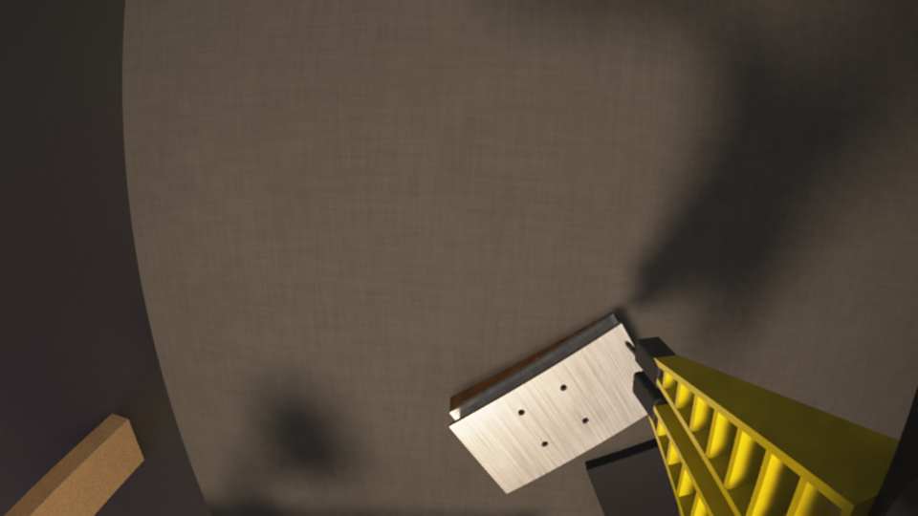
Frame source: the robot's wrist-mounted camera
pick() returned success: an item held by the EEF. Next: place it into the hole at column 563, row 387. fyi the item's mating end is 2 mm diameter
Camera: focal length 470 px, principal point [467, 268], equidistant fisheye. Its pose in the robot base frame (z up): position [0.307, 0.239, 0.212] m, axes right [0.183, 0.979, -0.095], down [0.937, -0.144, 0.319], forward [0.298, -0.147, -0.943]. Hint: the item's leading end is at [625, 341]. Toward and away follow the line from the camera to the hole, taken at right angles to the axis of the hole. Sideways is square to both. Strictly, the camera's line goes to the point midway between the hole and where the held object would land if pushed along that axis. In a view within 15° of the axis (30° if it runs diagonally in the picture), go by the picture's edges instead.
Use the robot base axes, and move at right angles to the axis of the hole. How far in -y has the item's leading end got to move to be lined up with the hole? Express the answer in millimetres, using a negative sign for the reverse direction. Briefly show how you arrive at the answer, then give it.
Move right ≈ -28.5 mm, along [-0.38, 0.91, -0.14]
Move away from the camera ≈ 8.8 mm, along [0.92, 0.38, 0.00]
y: -28.5 × 0.91 + 8.8 × 0.38 = -22.6 mm
Final answer: 22.6
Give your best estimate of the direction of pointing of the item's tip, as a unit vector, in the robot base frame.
[0.10, -0.13, -0.99]
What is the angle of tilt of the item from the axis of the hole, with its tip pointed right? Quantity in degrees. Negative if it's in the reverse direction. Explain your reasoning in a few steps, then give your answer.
Tip at [625, 341]
10 mm back along its center line: [634, 351]
If it were straight, that would be at [634, 352]
The difference has a component of 0.7 px right
At about 2.92 px/mm, that's 0.7 / 2.92 = 0.2 mm
Its back end leans asin(0.2 / 10) = 1° that way, so its tip points left
Final answer: -1
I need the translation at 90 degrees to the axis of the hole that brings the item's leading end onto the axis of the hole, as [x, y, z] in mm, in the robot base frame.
[19.0, -22.7, 3.9]
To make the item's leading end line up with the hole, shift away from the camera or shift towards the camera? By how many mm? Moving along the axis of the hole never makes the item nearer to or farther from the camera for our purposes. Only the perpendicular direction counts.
away, 8.8 mm
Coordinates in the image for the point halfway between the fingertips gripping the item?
[645, 365]
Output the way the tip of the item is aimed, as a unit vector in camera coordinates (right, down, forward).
[-0.02, -0.20, 0.98]
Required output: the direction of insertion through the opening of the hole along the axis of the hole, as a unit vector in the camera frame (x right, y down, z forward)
[-0.02, -0.25, 0.97]
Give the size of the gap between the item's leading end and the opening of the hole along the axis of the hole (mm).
9.2 mm
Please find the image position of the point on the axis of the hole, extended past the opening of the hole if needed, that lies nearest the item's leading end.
[568, 399]
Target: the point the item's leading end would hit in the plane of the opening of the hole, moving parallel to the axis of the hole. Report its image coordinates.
[617, 331]
